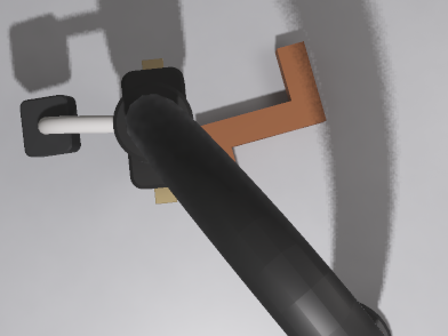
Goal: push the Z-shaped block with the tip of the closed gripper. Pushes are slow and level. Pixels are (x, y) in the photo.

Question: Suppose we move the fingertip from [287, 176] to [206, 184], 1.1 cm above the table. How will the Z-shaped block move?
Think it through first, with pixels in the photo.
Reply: In the photo, it goes mostly left.
The center of mass is at [260, 124].
The push's line passes below the center of mass.
Pushing left, below the center of mass, turns it clockwise.
Answer: It slides, and turns clockwise by about 20° (seen from above).
